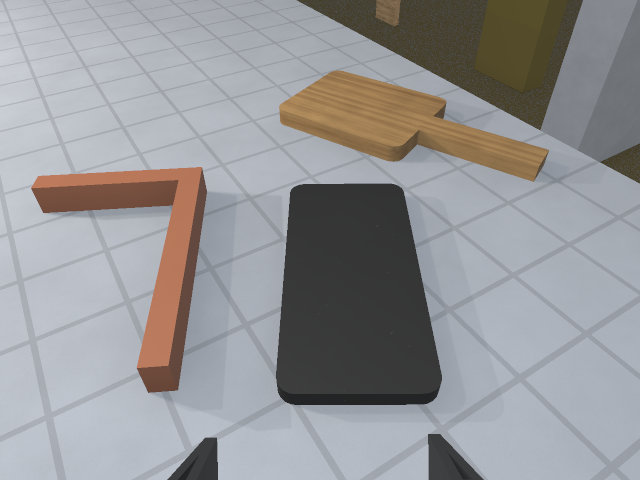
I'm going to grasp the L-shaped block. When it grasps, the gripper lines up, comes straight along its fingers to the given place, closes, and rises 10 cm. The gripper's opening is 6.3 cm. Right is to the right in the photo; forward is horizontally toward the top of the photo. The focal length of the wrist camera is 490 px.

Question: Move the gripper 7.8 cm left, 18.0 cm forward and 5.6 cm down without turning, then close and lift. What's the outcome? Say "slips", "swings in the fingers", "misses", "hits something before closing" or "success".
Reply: success

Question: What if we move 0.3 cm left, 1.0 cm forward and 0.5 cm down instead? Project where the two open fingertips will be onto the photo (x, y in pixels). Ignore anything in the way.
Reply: (216, 436) and (413, 433)

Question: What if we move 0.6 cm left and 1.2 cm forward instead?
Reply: (205, 424) and (404, 421)

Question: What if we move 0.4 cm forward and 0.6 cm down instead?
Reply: (222, 457) and (422, 454)
